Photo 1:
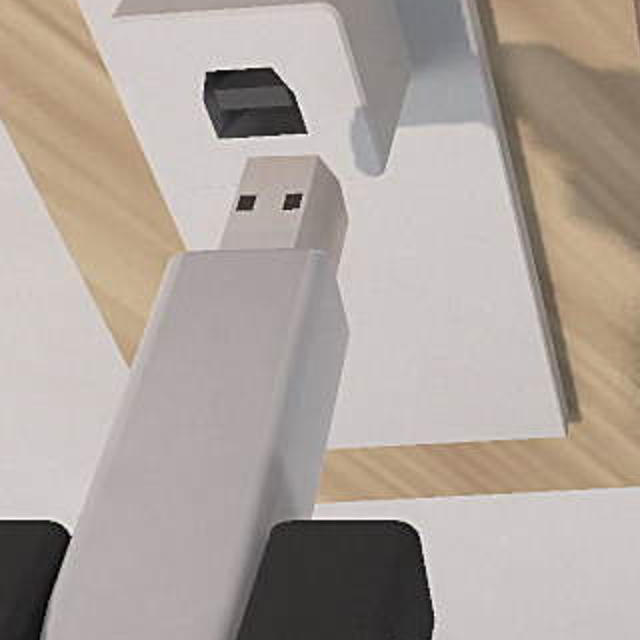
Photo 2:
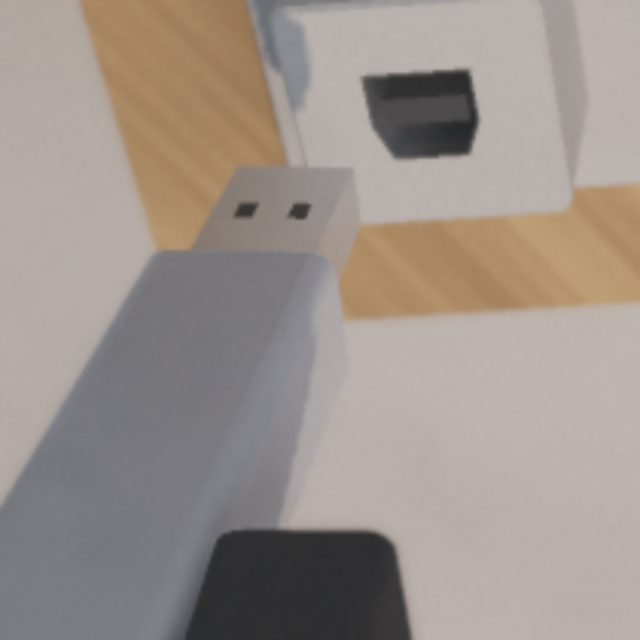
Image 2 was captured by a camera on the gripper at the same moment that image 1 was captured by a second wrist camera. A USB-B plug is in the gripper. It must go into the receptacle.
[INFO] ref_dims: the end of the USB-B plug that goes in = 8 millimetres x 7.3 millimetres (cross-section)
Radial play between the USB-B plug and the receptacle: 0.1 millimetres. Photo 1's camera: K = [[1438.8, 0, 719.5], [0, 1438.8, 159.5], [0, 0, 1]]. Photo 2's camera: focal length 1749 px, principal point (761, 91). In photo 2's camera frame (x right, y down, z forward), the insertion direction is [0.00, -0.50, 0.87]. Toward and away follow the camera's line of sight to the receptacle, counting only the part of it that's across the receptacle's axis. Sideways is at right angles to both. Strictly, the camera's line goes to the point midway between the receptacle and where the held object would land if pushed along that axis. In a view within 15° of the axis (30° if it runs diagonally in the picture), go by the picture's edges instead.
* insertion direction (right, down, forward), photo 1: [0.00, -0.65, 0.76]
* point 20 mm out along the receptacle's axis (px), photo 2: (371, 273)
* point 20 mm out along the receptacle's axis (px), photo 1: (187, 262)
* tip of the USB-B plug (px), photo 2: (303, 209)

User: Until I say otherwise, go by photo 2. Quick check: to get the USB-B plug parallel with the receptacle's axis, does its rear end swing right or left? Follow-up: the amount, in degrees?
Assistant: 2 degrees right
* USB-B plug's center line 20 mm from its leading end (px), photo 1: (240, 376)
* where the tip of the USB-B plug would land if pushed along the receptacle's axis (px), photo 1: (322, 98)
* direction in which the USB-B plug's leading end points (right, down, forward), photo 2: [0.04, -0.49, 0.87]

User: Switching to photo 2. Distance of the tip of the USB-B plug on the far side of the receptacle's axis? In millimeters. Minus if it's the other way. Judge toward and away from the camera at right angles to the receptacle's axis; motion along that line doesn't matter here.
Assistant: 3.0

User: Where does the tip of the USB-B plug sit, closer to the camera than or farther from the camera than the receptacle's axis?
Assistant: farther
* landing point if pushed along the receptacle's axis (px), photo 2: (339, 121)
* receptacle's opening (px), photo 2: (424, 115)
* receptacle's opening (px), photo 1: (251, 103)
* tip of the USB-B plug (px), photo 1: (292, 187)
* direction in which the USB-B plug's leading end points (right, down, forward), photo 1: [-0.04, -0.65, 0.76]

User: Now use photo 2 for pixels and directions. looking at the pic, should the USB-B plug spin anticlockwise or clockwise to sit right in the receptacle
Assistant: anticlockwise

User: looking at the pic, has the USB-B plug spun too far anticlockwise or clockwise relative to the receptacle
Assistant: clockwise
